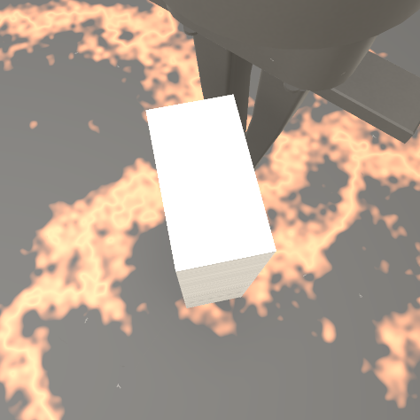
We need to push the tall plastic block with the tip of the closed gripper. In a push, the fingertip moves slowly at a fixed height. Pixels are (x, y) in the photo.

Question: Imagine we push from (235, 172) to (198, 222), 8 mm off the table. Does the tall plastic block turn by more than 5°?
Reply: Yes
